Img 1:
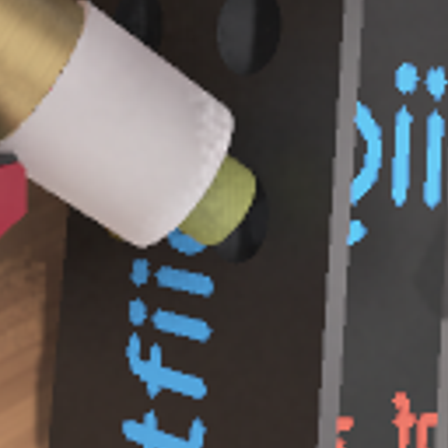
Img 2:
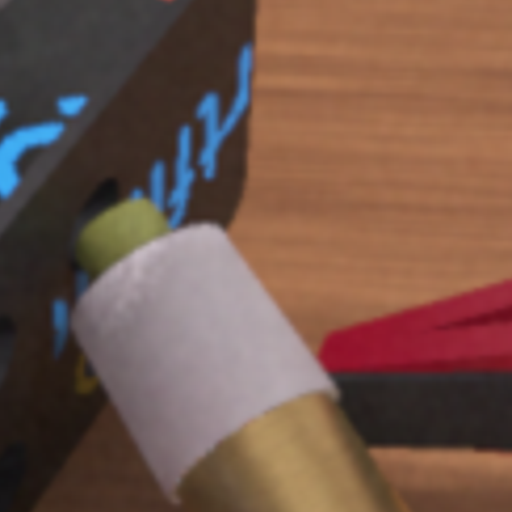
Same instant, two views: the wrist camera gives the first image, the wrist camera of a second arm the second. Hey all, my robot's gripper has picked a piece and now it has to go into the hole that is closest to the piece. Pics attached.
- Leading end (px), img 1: (227, 208)
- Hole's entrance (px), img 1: (235, 214)
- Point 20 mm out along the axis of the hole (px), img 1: (56, 204)
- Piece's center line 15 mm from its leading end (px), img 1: (96, 117)
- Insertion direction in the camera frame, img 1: [0.84, 0.14, 0.53]
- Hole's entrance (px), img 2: (94, 225)
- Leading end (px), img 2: (113, 228)
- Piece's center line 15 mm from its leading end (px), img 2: (207, 374)
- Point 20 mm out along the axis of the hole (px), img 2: (309, 314)
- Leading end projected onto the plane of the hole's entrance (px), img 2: (91, 218)
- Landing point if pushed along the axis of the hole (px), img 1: (246, 209)

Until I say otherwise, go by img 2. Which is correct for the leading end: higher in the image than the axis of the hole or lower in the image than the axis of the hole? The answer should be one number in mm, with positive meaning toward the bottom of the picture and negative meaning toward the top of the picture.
0

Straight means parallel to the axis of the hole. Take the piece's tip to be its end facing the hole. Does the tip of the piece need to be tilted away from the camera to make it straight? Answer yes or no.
no

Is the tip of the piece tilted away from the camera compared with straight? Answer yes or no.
yes

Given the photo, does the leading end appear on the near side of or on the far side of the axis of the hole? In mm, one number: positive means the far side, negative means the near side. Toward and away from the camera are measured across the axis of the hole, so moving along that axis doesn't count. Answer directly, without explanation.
-1

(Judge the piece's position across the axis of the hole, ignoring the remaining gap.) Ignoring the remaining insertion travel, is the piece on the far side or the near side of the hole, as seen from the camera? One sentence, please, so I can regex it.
It is on the near side.
